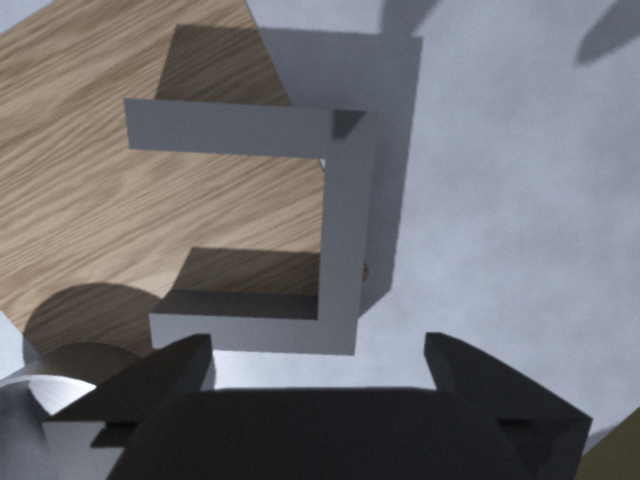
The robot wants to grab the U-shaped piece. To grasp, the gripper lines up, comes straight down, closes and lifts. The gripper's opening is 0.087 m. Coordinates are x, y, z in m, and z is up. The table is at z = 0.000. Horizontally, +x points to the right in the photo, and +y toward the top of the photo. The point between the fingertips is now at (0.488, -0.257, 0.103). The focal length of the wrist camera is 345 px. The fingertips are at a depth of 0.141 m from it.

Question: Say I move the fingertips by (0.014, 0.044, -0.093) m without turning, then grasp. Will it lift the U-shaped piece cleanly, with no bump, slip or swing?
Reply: Yes.
